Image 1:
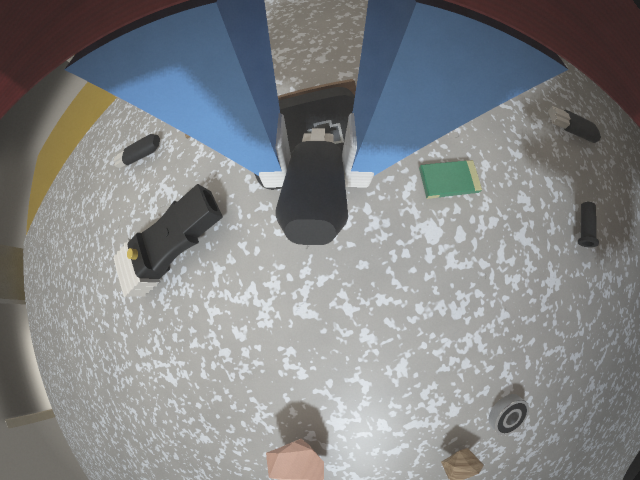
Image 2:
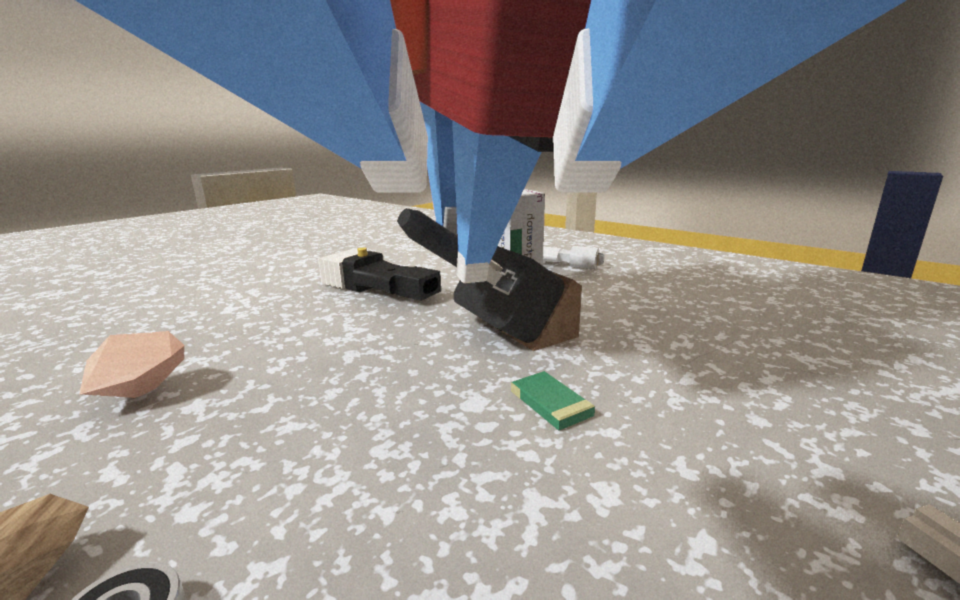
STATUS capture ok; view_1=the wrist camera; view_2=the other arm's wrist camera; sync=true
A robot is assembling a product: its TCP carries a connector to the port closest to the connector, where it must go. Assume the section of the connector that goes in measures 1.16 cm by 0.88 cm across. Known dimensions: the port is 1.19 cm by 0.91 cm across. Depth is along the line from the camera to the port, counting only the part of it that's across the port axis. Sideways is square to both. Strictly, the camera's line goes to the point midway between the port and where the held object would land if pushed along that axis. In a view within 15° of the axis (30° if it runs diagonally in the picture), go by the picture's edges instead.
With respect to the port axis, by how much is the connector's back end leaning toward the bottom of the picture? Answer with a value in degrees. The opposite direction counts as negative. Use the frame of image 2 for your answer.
-1.2
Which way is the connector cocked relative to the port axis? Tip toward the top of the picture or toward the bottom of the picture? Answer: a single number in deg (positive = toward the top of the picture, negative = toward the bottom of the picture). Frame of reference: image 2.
-1.2
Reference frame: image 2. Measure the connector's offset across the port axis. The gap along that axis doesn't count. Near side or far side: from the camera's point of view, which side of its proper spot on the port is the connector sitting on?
Far side
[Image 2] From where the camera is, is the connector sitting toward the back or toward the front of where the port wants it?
back
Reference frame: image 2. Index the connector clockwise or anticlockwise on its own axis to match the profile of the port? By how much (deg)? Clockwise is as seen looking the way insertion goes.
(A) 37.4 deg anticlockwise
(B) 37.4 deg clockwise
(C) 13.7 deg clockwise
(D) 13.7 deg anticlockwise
D
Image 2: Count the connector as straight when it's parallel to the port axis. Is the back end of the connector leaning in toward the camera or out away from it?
away
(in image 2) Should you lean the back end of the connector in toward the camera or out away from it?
toward
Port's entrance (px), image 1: (325,135)
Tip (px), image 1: (318,140)
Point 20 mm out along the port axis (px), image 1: (327,155)
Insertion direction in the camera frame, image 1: [0.01, -0.70, 0.71]
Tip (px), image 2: (494,275)
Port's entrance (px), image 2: (504,283)
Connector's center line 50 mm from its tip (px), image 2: (414,224)
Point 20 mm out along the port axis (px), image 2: (476,265)
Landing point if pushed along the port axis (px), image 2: (502,280)
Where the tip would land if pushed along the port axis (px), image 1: (318,135)
